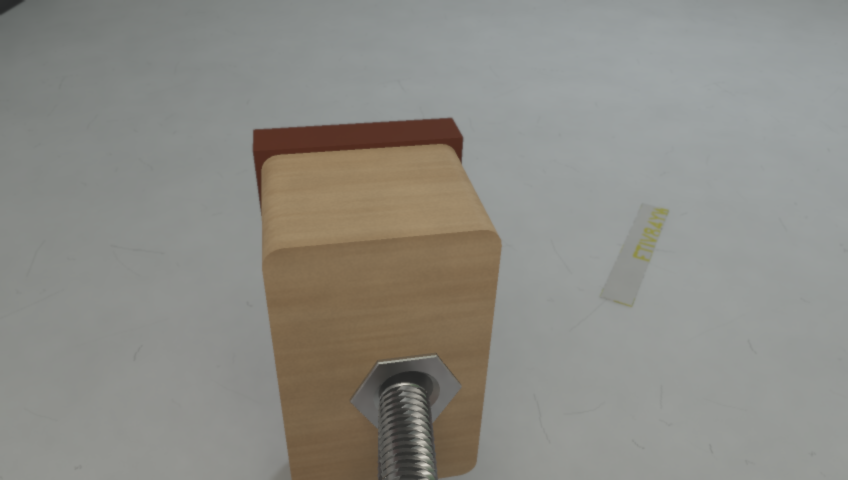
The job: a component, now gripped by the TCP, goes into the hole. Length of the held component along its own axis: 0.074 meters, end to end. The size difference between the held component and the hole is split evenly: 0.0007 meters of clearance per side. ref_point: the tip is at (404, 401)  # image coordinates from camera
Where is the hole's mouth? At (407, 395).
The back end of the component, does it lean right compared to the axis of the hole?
no

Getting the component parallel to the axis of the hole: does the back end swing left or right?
right
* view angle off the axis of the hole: 49°

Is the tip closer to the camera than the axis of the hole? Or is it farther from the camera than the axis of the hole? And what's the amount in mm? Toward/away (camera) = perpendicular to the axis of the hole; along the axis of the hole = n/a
closer, 2 mm

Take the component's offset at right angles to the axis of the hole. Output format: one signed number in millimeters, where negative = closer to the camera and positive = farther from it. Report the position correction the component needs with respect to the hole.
2
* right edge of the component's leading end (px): (427, 397)
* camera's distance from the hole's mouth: 20.9 cm
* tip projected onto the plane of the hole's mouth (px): (402, 392)
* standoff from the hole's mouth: 4 mm
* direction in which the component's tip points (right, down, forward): [-0.06, -0.48, 0.87]
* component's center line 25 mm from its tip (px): (407, 465)

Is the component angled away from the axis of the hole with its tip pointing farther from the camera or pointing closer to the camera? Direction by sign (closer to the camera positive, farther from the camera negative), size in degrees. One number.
-7
